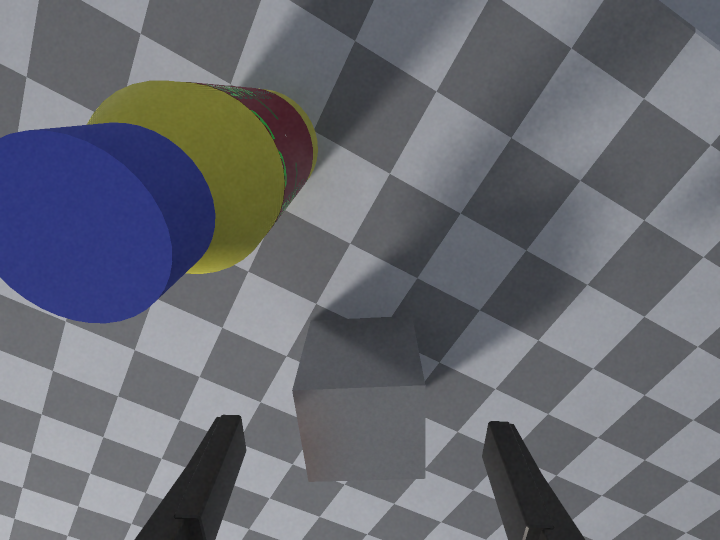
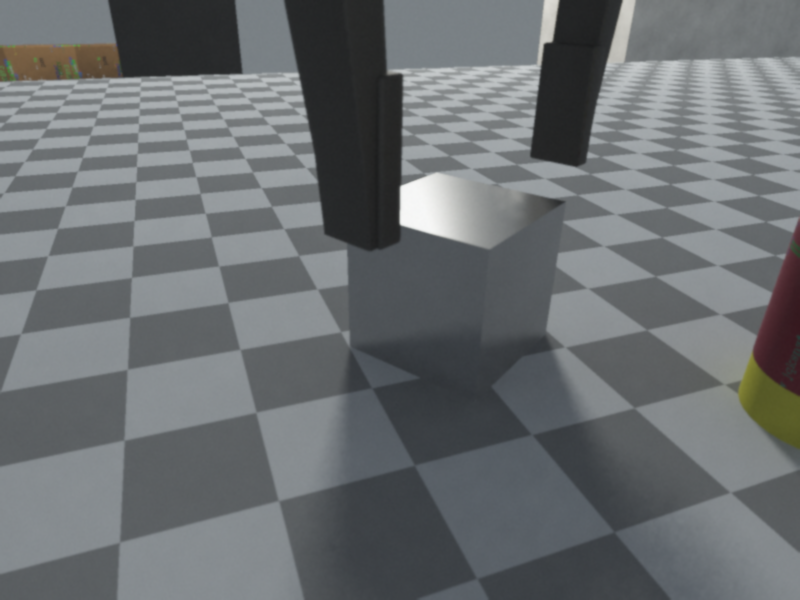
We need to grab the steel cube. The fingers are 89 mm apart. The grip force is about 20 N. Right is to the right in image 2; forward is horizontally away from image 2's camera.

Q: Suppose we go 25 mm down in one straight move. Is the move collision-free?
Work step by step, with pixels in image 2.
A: Path of the gripper's tip: (478, 191) to (471, 269)
Height above the table: 55 mm to 29 mm
Nothing is in the way.
Answer: Yes.
